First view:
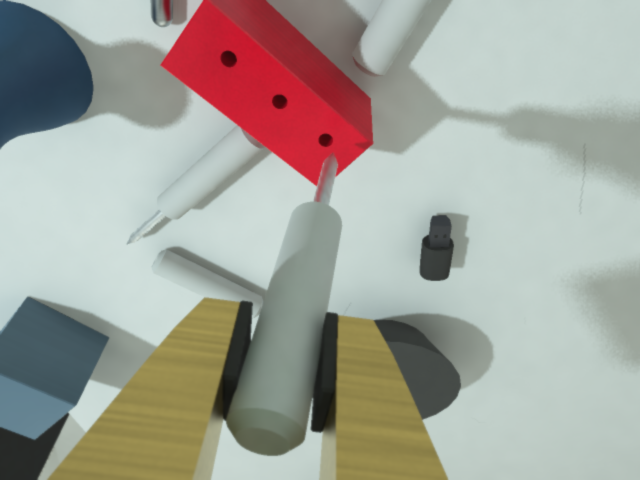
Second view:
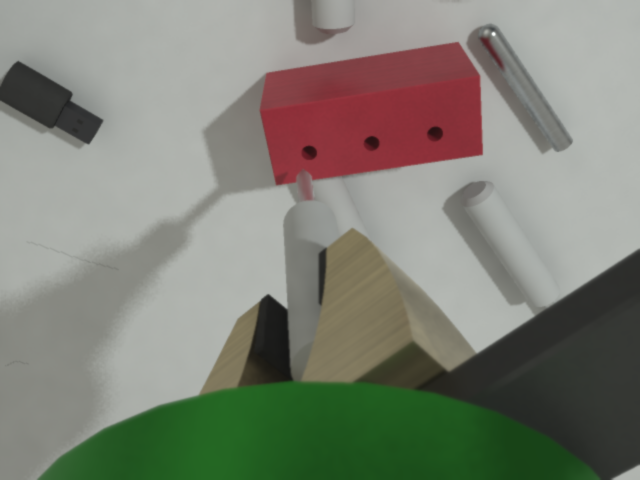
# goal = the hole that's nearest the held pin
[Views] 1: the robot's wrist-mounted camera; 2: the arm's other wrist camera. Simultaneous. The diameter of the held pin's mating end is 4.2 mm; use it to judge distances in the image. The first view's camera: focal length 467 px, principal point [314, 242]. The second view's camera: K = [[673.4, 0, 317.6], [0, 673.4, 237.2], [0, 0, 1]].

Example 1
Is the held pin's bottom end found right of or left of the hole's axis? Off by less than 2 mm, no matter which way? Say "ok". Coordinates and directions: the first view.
right
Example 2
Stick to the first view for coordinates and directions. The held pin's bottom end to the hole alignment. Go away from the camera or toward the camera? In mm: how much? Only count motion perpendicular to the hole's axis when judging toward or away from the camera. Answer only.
0 mm
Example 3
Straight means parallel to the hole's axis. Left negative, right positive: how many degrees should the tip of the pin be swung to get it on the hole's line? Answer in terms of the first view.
-5.0°
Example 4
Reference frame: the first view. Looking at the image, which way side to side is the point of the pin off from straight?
Right
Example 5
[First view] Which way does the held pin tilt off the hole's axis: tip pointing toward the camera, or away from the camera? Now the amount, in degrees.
away, 0.5°
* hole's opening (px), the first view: [325, 140]
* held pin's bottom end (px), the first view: [333, 153]
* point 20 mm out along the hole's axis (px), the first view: [322, 176]
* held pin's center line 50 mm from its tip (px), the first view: [304, 271]
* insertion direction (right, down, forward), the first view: [0.07, -0.66, 0.75]
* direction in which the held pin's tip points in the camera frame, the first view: [0.15, -0.64, 0.75]
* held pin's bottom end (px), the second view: [302, 169]
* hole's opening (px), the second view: [309, 152]
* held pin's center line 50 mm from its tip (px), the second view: [314, 260]
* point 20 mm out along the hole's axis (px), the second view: [308, 185]
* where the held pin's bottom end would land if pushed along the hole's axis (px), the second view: [303, 158]
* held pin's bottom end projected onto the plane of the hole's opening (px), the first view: [334, 141]
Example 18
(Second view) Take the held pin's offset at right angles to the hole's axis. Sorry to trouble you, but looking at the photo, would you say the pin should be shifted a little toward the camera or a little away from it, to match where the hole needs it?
toward
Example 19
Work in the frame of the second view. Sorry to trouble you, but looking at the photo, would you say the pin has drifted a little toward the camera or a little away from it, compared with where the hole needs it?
away
